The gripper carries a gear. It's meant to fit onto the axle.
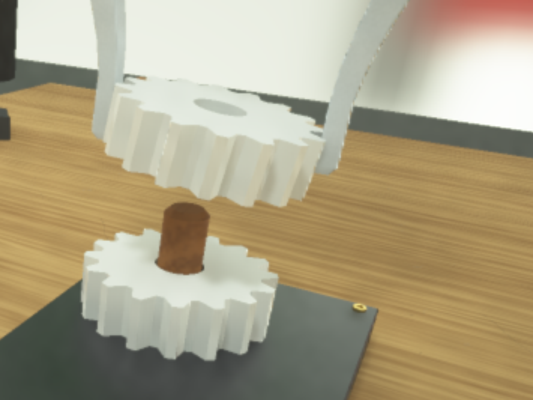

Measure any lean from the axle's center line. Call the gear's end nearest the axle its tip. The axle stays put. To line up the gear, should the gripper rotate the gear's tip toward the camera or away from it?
Rotate the tip 2° toward the camera.
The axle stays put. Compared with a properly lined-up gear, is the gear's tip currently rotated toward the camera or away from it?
The tip is rotated 2° away from the camera.
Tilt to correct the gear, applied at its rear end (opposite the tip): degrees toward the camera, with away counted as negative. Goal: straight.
-2°
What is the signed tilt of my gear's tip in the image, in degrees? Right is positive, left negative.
-8°
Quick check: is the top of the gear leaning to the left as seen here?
No.
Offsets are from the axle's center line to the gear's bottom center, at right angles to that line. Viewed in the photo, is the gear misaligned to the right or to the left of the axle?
Right
